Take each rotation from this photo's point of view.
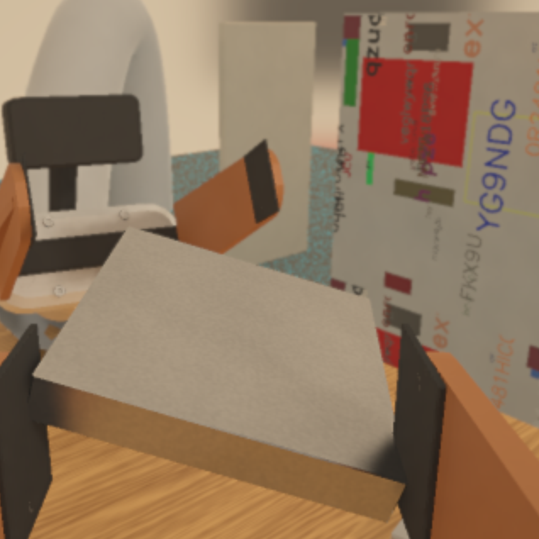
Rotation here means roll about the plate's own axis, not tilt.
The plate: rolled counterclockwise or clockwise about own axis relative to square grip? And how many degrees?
16 degrees clockwise

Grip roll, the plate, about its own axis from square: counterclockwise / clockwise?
clockwise
